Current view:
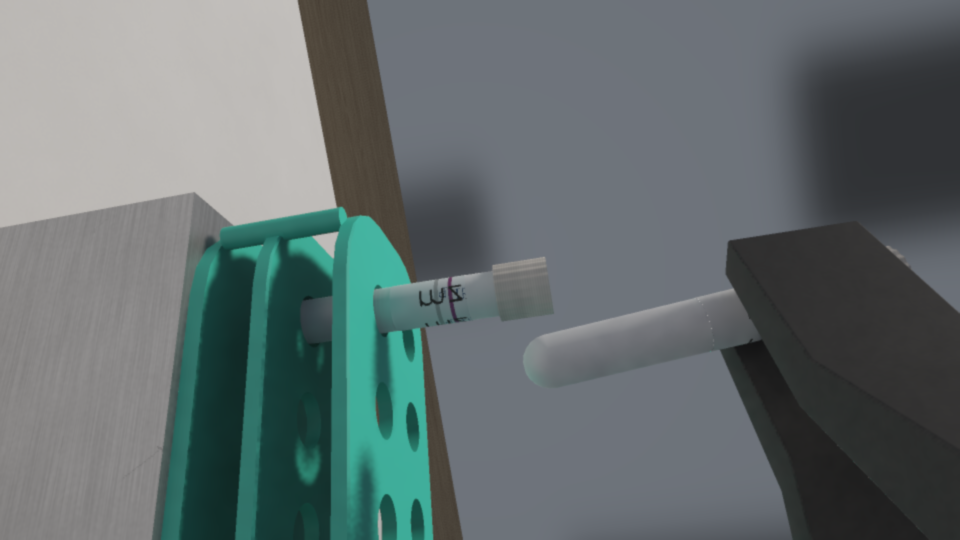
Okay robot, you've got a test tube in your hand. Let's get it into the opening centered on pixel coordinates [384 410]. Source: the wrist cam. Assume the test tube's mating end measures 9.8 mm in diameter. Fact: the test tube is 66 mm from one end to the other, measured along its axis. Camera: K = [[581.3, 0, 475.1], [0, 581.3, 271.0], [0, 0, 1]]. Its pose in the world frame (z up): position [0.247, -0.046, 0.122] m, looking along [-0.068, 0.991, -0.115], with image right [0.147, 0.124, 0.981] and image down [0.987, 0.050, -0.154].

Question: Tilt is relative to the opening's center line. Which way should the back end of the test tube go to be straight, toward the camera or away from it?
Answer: Toward the camera, by 2°.
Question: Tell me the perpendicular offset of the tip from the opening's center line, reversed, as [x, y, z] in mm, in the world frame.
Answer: [5.9, 9.7, 0.0]
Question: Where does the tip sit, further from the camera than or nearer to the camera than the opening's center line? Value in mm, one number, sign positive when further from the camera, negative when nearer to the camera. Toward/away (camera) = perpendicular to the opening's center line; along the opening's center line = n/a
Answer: -10.4
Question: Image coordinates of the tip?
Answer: (524, 367)
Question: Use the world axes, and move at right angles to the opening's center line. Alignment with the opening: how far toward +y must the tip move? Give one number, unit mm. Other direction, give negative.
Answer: 9.7
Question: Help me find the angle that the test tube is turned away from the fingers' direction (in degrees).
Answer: 96°
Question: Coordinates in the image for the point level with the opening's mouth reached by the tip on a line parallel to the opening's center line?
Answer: (365, 389)
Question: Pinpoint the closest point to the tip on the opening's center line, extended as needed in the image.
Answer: (530, 391)
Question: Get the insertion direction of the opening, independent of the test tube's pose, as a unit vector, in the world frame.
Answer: [0.00, 0.00, -1.00]
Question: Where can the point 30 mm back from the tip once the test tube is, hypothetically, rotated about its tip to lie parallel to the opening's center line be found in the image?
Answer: (693, 344)
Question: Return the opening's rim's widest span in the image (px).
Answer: 58 px
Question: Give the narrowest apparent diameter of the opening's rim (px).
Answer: 17 px
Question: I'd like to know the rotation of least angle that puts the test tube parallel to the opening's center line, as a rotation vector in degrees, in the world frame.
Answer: [3, 5, 0]
